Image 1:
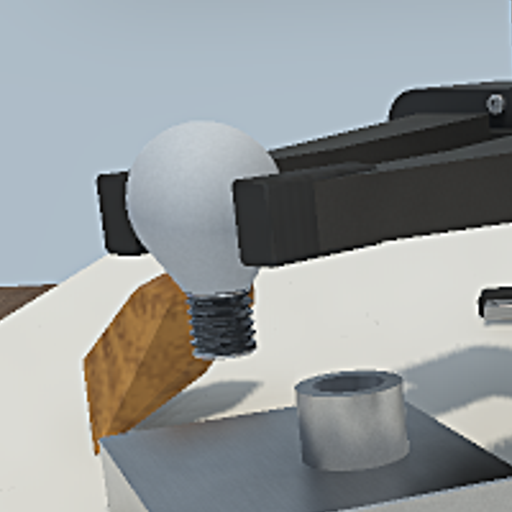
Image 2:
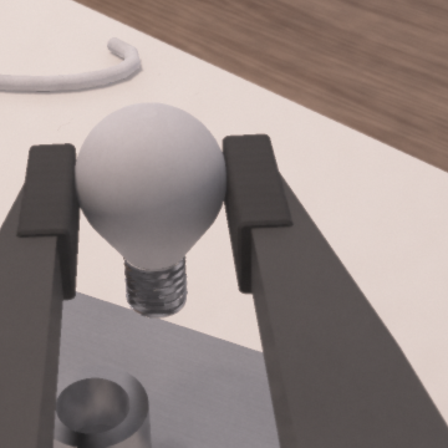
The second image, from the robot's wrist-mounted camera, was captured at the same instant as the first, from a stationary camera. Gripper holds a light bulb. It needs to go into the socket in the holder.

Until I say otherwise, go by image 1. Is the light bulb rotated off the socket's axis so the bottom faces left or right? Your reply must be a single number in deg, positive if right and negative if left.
0.0
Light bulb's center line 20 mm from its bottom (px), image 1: (212, 243)
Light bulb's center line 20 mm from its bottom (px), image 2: (152, 213)
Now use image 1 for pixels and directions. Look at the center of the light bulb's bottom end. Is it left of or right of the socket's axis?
Left
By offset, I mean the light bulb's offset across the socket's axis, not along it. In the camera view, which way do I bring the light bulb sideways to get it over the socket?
To the right
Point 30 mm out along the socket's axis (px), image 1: (334, 225)
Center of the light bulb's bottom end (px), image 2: (156, 299)
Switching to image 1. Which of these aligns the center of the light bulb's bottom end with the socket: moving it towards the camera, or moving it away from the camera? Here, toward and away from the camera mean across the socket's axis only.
Away
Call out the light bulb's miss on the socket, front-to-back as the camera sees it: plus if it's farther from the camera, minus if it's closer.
-3.2 mm
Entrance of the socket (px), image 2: (92, 404)
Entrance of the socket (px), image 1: (348, 383)
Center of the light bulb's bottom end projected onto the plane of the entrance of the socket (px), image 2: (158, 334)
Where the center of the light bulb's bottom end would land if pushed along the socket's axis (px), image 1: (230, 398)
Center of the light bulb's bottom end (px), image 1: (225, 352)
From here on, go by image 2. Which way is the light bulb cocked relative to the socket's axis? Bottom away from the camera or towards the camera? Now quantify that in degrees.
0.0°
